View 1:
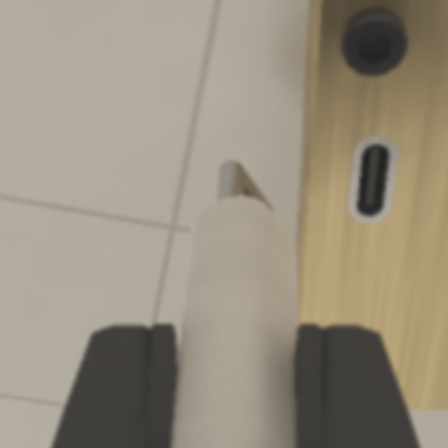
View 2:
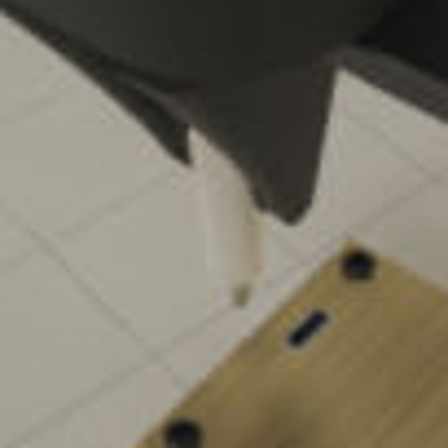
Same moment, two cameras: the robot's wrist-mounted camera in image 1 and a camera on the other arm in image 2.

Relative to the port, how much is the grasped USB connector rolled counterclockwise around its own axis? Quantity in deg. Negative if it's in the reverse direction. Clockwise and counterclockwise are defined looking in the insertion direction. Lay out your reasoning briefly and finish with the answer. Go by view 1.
Across its tip, its midline runs from [235, 194] to [257, 185]
Matched to the port, that would run from [233, 189] to [259, 190]
So it's rolled about 30° counterclockwise
Answer: 30

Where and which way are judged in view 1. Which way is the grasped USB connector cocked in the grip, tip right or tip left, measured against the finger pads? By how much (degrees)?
right, 2 deg

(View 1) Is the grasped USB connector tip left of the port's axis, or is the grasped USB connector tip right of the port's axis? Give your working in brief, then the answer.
Tip at [246, 189], port at [372, 181]
Gap along the axis ≈ 1.1 mm
Pushed straight in, it lands at [246, 183]
Its miss has a component of 126.1 px left
Scale that way ≈ 10.07 px/mm
Offset = 126.1 / 10.07 = 12.5 mm
Answer: left

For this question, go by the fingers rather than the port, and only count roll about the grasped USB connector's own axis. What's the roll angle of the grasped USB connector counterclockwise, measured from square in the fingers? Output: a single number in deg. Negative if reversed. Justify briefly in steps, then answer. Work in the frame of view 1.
Across its tip, its midline runs from [235, 194] to [257, 185]
Square in the fingers, that would run from [233, 189] to [259, 190]
So it's rolled about 30° counterclockwise
Answer: 30

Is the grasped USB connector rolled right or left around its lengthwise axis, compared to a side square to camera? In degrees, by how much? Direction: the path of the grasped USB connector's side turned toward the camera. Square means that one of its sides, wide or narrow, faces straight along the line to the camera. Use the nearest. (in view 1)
left, 32 deg

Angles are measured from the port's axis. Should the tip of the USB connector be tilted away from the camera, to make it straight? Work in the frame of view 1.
Yes

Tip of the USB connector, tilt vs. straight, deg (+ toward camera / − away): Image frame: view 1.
5°

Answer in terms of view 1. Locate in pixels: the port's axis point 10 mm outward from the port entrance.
[379, 243]

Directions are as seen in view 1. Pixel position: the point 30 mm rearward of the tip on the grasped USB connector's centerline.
[236, 429]

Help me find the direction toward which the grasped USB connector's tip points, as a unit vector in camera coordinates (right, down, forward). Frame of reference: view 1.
[0.03, -0.79, 0.62]

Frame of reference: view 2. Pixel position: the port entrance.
[307, 328]

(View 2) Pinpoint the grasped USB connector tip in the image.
[243, 288]

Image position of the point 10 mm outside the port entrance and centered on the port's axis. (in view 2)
[308, 285]

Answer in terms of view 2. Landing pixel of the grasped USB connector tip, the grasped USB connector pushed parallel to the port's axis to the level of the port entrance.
[243, 293]

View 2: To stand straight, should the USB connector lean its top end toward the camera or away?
away

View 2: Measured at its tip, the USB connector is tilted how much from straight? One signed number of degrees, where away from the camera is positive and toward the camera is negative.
+3°
